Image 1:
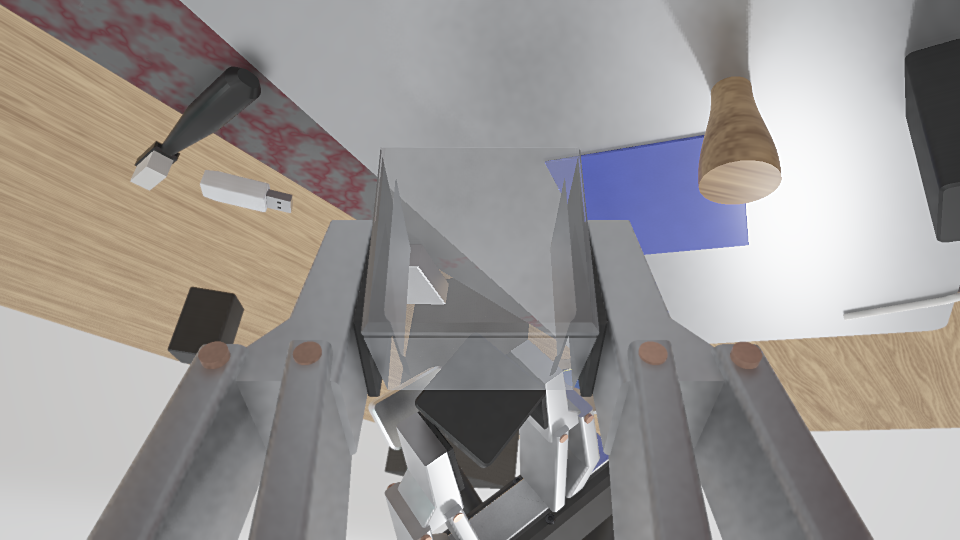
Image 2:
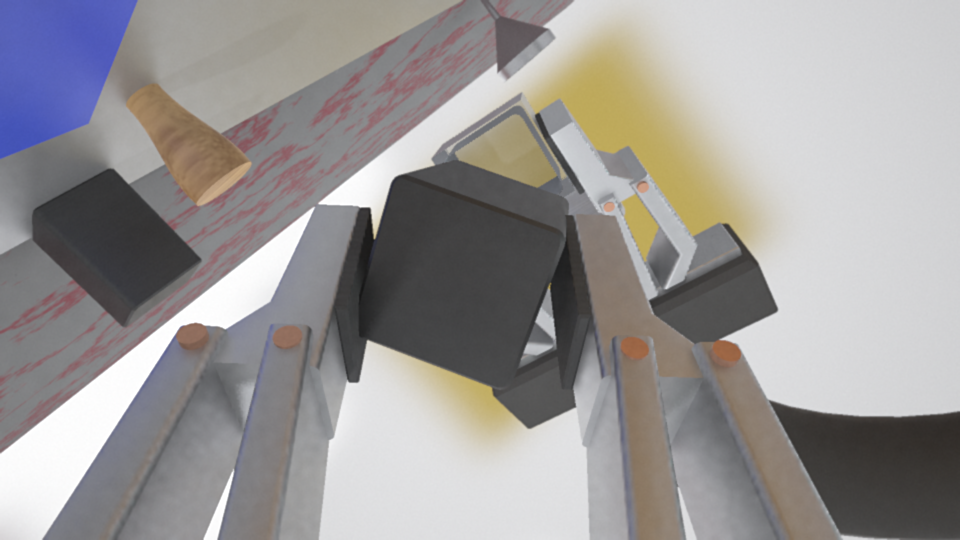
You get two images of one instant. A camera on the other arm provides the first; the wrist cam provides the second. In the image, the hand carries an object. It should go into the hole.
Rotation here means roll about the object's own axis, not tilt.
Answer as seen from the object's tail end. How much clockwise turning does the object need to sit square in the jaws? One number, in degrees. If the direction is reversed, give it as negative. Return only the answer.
-16
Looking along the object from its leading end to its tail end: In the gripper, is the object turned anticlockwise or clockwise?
Anticlockwise
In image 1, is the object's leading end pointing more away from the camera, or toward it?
Toward
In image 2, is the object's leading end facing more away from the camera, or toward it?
Away
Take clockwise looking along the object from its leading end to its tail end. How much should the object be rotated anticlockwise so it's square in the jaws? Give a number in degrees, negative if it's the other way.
-16
